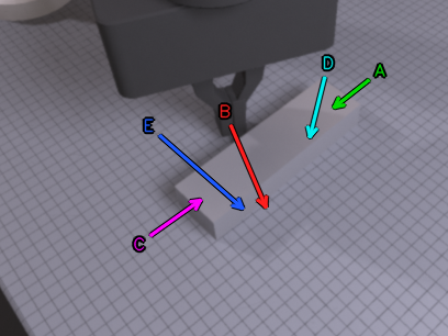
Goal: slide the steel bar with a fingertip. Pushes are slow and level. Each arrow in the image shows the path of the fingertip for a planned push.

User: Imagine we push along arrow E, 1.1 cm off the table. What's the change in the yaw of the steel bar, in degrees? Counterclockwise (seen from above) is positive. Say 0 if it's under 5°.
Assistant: 32
